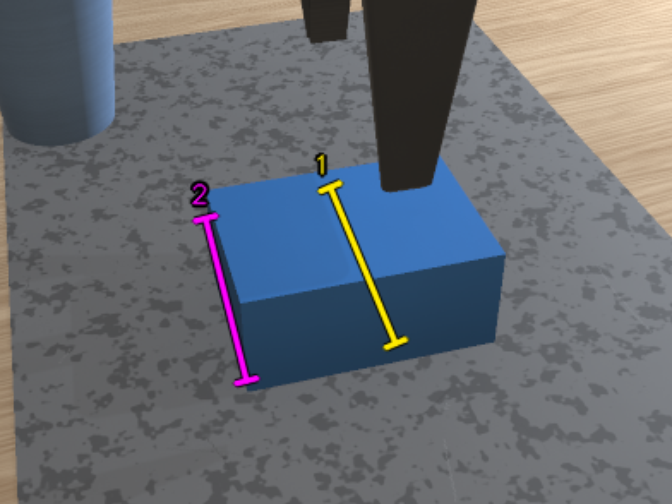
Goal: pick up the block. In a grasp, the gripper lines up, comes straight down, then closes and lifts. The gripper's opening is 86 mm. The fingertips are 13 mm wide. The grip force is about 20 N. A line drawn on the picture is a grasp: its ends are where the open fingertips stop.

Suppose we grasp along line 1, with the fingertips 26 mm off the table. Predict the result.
It's held firmly, and lifts cleanly.
